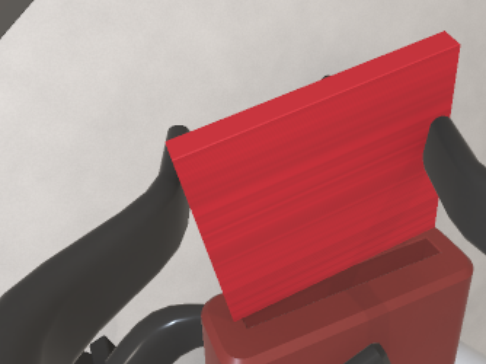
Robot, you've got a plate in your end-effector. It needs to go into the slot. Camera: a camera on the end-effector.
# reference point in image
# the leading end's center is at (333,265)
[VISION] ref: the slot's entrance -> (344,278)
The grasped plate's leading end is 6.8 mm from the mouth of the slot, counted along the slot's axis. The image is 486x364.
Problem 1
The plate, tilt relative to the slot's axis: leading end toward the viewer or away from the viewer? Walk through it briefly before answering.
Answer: If it were straight, the plate would be seen about 45° from end-on
It's seen about 28° from end-on
Its back end leans 45 - 28 = 17° toward the viewer, so its leading end points away from the viewer
Answer: Away
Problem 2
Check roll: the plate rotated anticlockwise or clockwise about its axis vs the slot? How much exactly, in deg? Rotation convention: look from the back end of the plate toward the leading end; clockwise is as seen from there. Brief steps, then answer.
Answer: Across its leading end, its midline runs from (230,313) to (429,220)
Matched to the slot, that would run from (232,318) to (425,216)
So it's rolled about 3° clockwise
Answer: Clockwise, 3°
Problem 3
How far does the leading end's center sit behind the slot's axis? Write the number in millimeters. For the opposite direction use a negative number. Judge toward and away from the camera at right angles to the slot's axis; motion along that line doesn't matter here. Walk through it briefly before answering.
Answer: Leading end at (333,265), slot at (344,278)
Gap along the axis ≈ 6.8 mm
Pushed straight in, it lands at (332,283)
Its miss has a component of 7.0 px toward the viewer
Scale that way ≈ 2.82 px/mm
Offset = 7.0 / 2.82 = 2.5 mm
Answer: -2.5
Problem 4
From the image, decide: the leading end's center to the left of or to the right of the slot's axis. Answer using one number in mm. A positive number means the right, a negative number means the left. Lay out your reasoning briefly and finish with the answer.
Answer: Leading end at (333,265), slot at (344,278)
Gap along the axis ≈ 6.8 mm
Pushed straight in, it lands at (332,283)
Its miss has a component of 11.7 px to the left
Scale that way ≈ 3.71 px/mm
Offset = 11.7 / 3.71 = 3.2 mm
Answer: -3.2
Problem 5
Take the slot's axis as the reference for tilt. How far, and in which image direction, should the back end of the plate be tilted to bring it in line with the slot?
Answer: 4° to the right
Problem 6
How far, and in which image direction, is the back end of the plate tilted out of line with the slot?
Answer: 4° to the left
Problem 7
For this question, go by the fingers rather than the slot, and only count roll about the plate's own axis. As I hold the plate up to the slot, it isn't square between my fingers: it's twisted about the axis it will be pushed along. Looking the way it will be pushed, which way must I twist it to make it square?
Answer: Clockwise
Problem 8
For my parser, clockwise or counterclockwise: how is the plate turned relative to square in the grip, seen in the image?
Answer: counterclockwise
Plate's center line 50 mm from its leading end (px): (323,145)
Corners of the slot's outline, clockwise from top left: (238,307), (426,237), (440,251), (247,326)
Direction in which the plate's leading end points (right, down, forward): [0.14, 0.73, 0.67]
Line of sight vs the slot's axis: 44°
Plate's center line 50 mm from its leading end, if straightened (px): (342,101)
